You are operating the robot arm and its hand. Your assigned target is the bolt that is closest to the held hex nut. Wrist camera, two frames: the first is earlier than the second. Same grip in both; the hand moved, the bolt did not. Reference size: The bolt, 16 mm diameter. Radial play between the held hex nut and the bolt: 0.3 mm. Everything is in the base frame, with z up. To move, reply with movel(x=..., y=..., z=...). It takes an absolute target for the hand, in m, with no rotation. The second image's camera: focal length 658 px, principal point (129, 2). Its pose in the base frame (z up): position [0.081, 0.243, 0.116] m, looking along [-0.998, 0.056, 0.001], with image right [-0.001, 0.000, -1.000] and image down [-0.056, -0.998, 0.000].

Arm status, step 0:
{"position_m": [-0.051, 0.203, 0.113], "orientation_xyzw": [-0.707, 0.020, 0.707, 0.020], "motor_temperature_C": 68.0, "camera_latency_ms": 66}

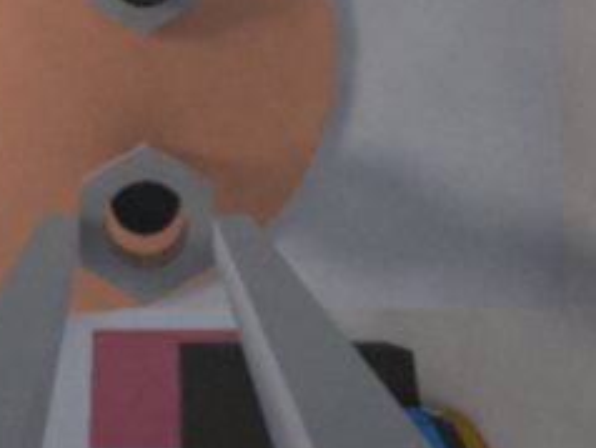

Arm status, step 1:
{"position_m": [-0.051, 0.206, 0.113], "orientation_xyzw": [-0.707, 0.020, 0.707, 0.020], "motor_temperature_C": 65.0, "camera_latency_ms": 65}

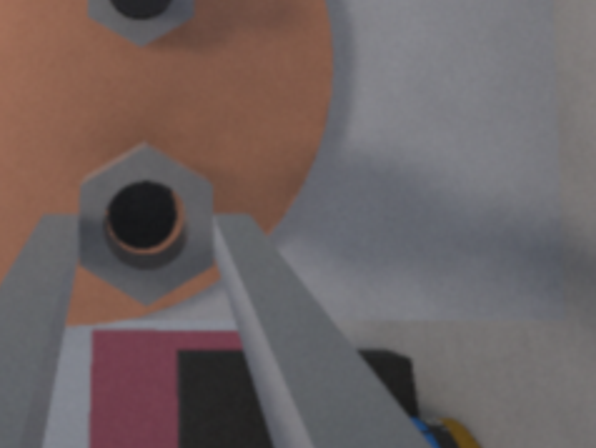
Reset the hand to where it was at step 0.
movel(x=-0.051, y=0.203, z=0.113)
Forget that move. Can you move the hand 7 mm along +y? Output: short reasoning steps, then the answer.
Now at [-0.051, 0.206, 0.113]
Move by [0.000, 0.007, 0.000]
x: -0.051 + 0.000 = -0.051
y: 0.206 + 0.007 = 0.213
z: 0.113 + 0.000 = 0.113
Answer: movel(x=-0.051, y=0.213, z=0.113)
